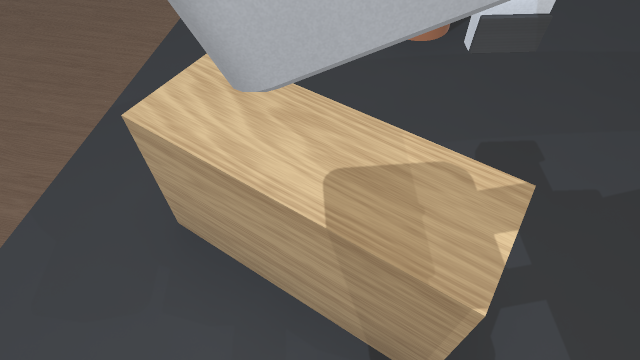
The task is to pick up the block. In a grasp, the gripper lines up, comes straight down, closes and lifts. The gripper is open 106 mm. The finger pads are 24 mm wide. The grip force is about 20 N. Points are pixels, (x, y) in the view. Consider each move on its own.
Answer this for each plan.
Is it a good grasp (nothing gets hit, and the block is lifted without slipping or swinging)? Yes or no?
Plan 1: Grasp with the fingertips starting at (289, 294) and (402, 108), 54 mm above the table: Yes
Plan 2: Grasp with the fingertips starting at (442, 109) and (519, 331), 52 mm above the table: No
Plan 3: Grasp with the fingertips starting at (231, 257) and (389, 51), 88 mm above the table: No
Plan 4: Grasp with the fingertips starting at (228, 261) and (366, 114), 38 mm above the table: Yes
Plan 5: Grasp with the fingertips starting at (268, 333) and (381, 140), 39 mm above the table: Yes
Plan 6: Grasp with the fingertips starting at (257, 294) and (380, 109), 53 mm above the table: Yes
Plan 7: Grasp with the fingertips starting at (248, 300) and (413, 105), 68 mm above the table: Yes
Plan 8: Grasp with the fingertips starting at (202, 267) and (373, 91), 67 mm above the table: Yes
